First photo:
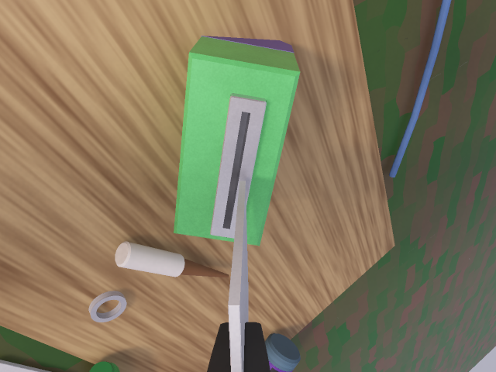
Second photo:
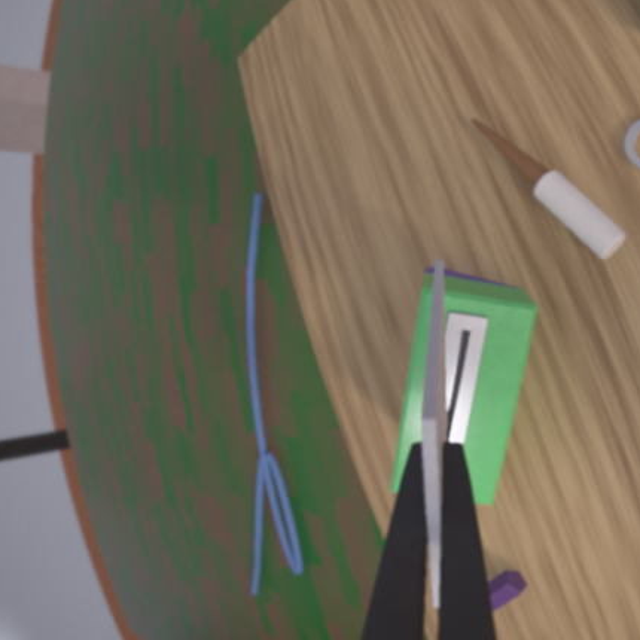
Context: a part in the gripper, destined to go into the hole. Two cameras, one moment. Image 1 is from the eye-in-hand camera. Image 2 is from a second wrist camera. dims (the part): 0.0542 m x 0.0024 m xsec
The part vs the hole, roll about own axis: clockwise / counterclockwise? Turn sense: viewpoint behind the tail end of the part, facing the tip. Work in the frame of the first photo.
Counterclockwise
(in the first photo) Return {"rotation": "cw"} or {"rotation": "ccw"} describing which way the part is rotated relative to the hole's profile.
{"rotation": "ccw"}
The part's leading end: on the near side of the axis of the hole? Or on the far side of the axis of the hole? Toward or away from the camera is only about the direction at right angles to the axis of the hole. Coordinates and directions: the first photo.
Far side
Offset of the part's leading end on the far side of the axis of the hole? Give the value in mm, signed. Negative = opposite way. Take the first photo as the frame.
26.2
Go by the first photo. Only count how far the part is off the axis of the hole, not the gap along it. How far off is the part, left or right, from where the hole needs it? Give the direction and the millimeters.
6.1 mm right
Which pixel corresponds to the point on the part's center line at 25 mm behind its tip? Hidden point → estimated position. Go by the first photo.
(243, 272)
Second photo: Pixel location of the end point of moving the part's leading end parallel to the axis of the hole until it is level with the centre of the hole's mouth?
(441, 331)
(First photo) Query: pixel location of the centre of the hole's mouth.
(235, 175)
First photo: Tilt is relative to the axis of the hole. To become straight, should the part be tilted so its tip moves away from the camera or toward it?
It should be tilted so its tip moves toward the camera.
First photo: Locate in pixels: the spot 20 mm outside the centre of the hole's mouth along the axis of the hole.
(232, 201)
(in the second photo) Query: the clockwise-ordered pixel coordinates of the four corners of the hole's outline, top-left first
(461, 329), (471, 330), (444, 469), (435, 468)
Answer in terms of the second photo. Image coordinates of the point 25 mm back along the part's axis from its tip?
(440, 379)
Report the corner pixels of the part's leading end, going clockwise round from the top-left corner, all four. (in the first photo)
(239, 180), (245, 180), (248, 295), (243, 295)
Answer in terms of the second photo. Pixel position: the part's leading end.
(441, 339)
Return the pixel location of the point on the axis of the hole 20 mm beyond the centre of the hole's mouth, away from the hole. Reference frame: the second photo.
(454, 427)
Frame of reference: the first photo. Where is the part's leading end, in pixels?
(244, 241)
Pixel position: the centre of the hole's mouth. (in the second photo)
(452, 403)
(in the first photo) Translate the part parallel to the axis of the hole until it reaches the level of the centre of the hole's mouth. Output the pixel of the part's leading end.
(245, 227)
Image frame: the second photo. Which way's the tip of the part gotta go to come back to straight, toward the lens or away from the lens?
Away
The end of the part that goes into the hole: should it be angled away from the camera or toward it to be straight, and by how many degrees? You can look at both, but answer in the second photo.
Away from the camera, 11°
